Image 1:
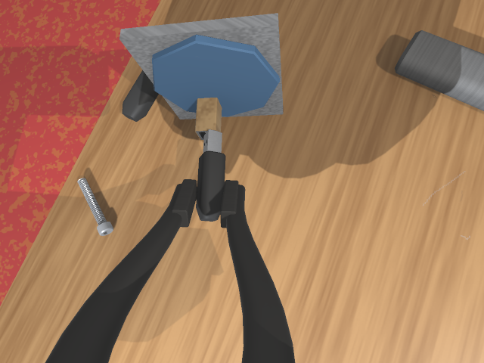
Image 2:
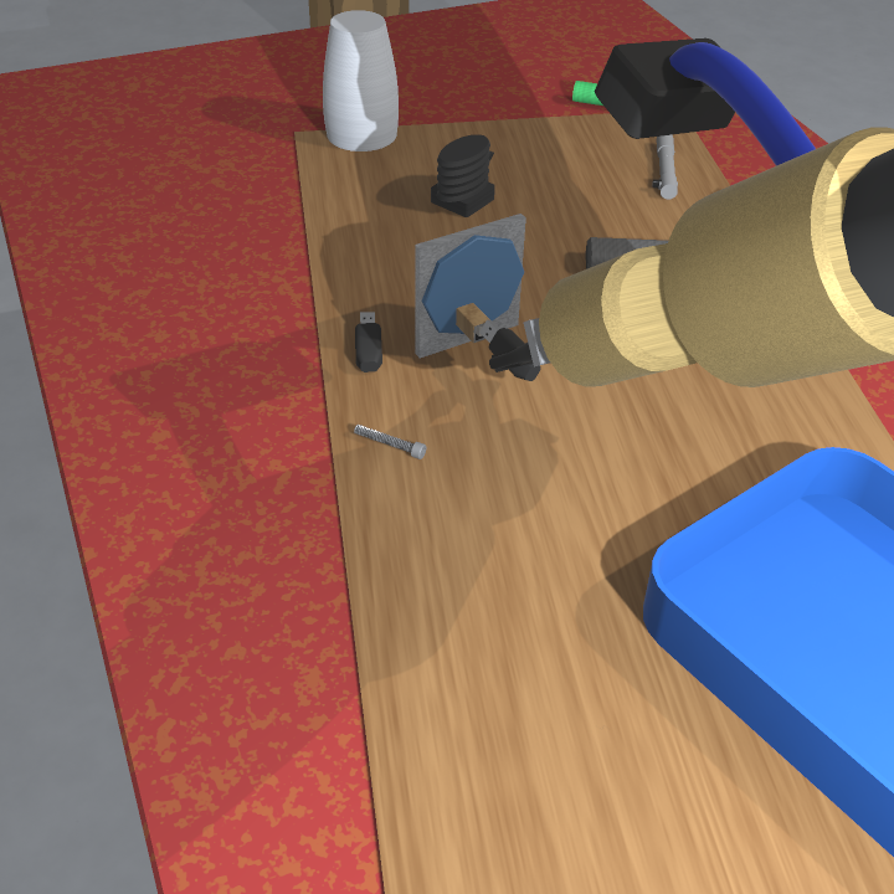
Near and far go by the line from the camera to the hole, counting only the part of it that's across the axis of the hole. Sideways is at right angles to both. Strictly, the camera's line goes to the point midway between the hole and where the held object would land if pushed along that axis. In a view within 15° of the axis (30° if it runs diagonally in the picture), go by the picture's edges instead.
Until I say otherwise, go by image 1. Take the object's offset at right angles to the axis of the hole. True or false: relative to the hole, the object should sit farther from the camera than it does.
True
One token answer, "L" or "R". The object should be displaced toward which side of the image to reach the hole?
L
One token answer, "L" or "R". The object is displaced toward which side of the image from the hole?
R
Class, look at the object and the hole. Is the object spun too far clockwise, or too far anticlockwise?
clockwise
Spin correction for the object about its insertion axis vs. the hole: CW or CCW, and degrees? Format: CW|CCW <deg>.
CCW 32
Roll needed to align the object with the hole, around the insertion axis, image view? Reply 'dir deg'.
ccw 32
